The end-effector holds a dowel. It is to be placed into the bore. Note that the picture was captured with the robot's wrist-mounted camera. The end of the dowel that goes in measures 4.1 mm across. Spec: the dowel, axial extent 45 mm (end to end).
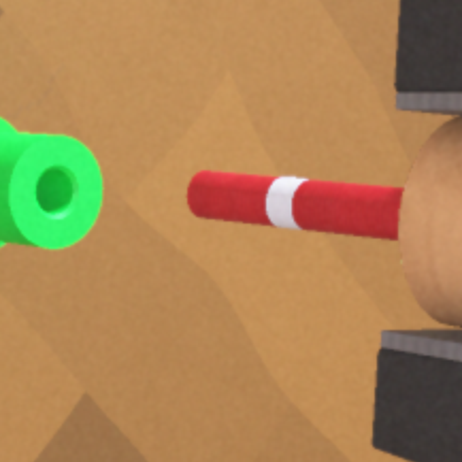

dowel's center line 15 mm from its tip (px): [340, 208]
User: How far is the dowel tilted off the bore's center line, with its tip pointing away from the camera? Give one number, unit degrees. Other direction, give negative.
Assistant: -5
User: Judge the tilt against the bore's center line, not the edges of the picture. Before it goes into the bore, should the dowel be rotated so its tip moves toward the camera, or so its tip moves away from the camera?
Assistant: It should be rotated so its tip moves away from the camera.
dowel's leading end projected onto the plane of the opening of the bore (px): [53, 180]
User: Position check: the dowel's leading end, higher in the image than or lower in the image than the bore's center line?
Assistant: higher
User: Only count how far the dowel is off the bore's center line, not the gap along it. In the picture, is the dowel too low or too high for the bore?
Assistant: It's too high in the picture.
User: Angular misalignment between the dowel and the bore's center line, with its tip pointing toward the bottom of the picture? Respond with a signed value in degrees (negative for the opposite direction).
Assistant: 0
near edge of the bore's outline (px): [38, 190]
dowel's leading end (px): [203, 194]
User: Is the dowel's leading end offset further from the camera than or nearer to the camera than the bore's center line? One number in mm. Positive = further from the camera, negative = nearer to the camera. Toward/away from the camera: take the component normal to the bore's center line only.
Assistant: -0.5
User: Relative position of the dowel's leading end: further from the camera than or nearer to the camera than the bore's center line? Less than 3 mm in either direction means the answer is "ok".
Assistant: ok
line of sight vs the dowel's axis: 46°
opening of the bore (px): [57, 192]
